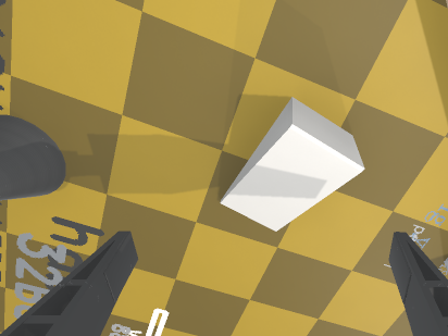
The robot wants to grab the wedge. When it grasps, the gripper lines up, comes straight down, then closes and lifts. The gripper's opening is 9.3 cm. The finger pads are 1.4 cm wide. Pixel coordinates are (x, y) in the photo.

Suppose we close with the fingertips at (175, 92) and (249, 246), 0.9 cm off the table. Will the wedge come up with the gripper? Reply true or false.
false
